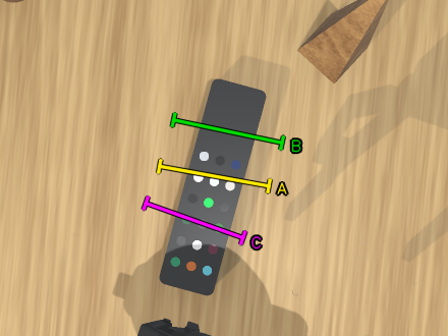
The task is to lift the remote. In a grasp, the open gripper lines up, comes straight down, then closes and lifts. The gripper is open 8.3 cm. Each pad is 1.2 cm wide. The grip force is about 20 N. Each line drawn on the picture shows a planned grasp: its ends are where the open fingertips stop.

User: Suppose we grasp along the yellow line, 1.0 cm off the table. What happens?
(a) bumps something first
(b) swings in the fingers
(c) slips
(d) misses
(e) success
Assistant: e
